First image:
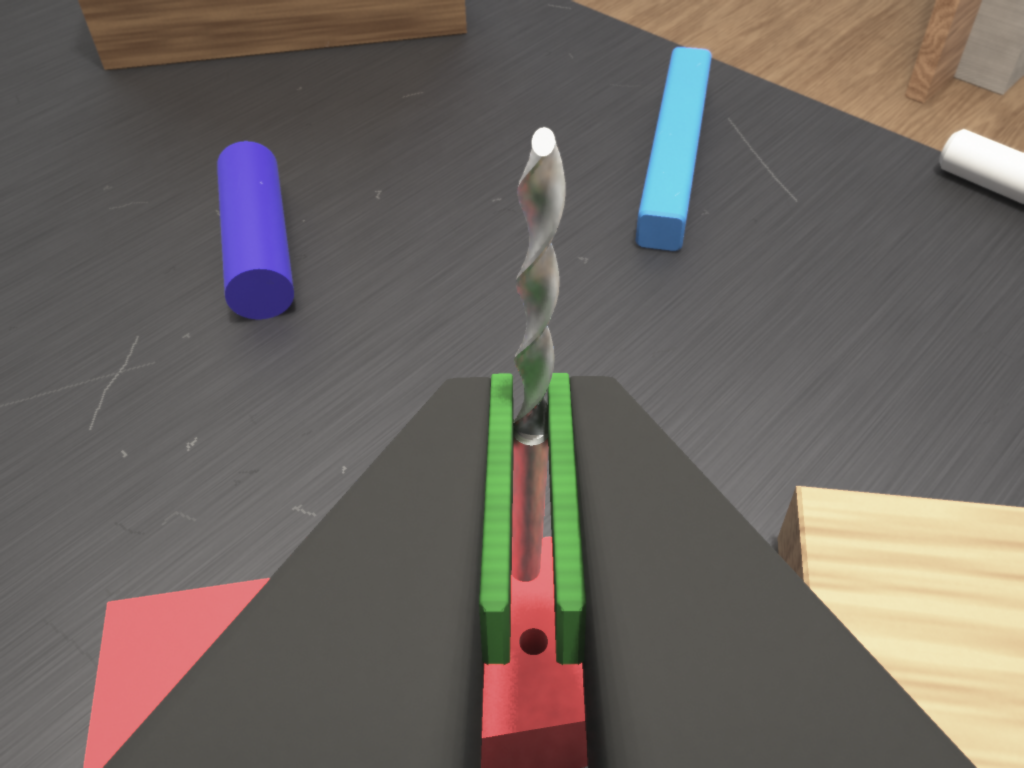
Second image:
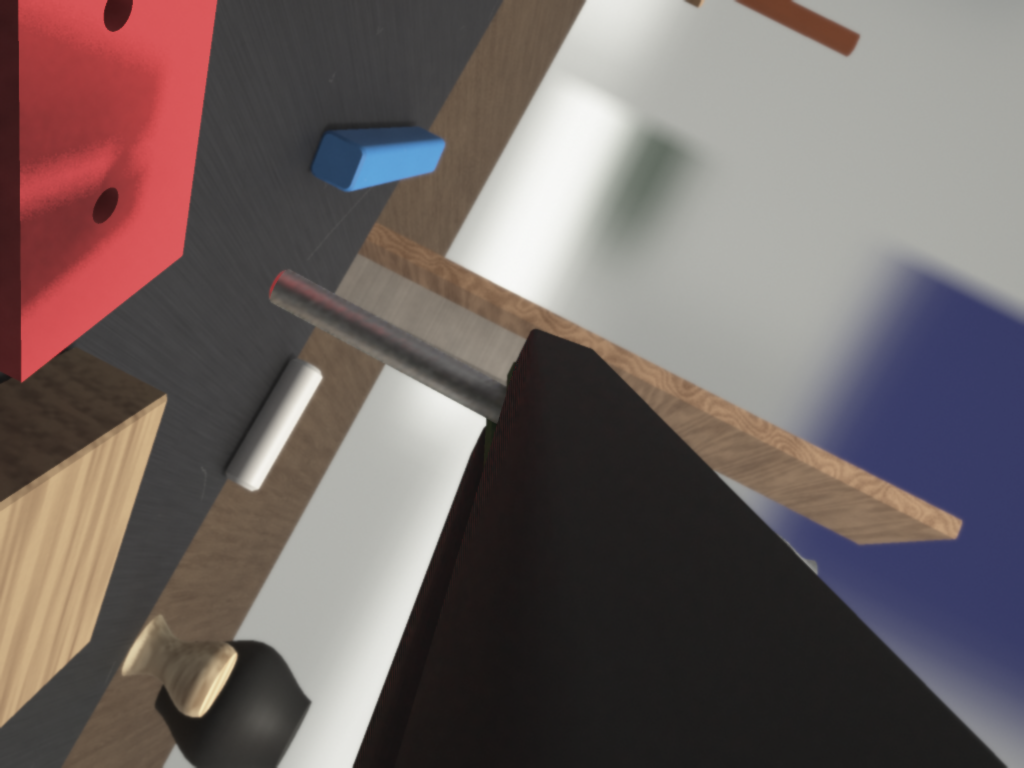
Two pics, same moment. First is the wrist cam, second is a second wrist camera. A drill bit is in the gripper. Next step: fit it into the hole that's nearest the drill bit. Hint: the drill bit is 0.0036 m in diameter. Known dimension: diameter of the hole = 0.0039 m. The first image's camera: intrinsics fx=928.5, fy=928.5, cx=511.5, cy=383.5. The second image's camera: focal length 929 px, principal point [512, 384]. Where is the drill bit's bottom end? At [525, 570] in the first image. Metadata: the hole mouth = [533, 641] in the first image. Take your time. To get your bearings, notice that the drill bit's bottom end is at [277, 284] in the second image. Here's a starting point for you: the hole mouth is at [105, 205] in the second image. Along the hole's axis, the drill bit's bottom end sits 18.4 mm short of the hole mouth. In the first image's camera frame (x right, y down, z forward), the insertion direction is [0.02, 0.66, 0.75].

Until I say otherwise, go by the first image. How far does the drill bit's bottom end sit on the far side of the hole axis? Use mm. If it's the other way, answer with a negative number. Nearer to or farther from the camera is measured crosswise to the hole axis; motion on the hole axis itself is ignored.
0
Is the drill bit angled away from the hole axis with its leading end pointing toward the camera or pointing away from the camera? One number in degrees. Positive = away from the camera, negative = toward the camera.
-1
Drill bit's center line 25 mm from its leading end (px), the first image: [530, 436]
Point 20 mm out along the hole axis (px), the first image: [532, 563]
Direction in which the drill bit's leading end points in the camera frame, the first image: [-0.01, 0.67, 0.74]
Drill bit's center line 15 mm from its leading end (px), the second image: [415, 358]
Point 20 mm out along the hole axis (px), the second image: [288, 299]
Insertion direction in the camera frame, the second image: [-0.89, -0.46, 0.02]
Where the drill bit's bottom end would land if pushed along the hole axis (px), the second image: [107, 197]
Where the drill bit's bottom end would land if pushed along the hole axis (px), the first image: [526, 641]
